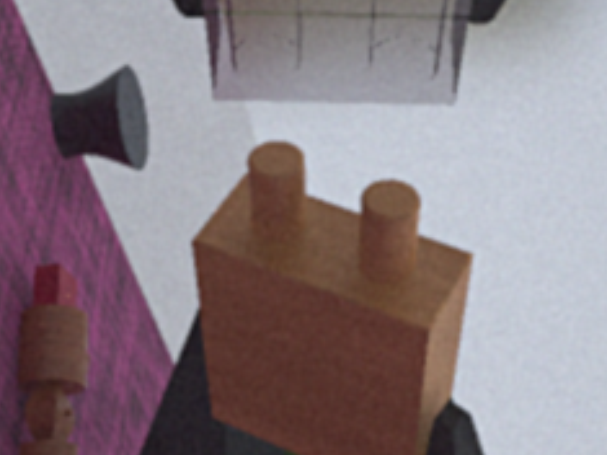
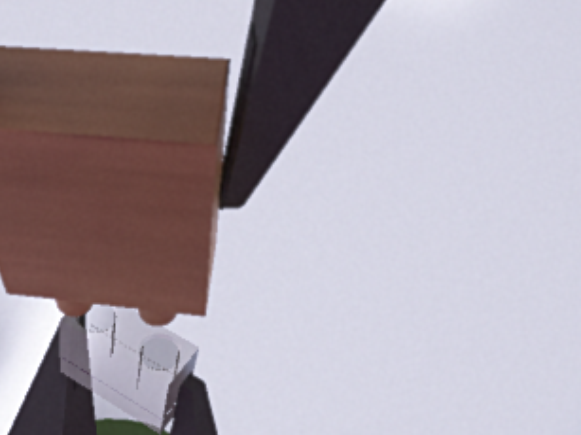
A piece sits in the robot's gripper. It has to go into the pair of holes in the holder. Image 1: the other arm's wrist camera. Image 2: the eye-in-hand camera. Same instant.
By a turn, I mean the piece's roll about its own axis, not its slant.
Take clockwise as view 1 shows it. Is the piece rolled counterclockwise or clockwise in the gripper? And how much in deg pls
counterclockwise, 9°
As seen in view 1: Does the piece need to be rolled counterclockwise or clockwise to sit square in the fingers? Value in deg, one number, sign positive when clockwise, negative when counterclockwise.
+9
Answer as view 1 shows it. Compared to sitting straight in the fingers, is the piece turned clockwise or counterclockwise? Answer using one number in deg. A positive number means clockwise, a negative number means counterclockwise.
-9
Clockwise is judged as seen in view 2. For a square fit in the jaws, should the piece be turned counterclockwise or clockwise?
counterclockwise
